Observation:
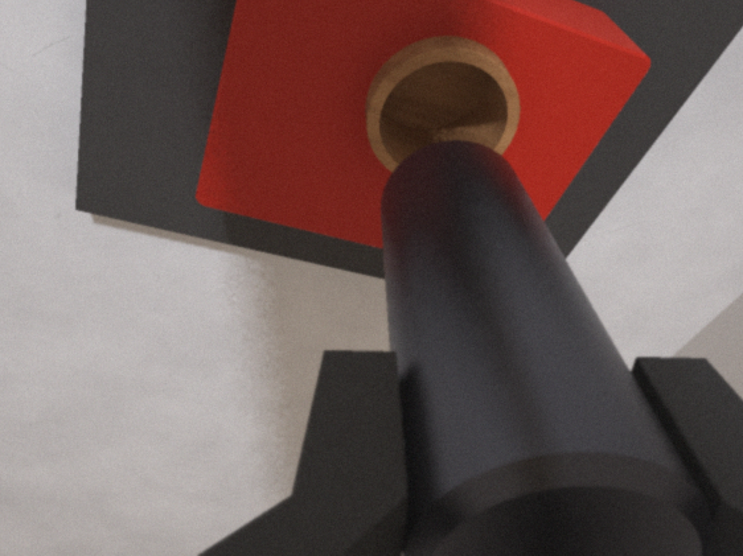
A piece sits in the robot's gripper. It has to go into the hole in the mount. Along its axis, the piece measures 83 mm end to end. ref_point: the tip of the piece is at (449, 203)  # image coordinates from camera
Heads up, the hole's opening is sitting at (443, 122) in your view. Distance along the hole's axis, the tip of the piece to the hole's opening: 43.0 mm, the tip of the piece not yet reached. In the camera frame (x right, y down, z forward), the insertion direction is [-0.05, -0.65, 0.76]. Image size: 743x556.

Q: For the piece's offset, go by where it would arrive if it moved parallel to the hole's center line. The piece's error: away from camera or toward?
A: Toward the camera.
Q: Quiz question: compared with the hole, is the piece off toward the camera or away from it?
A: Toward it
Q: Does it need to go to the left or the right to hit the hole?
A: right
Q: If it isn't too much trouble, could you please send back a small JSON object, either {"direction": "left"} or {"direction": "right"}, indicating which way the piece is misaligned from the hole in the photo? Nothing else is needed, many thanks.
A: {"direction": "left"}
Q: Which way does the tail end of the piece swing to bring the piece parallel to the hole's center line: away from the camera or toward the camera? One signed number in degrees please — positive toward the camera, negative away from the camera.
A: -11
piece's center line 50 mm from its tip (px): (494, 351)
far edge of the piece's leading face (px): (464, 252)
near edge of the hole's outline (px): (427, 65)
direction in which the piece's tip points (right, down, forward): [-0.01, -0.50, 0.87]
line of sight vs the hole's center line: 31 deg
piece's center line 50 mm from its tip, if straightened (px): (499, 393)
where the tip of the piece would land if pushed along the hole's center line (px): (425, 110)
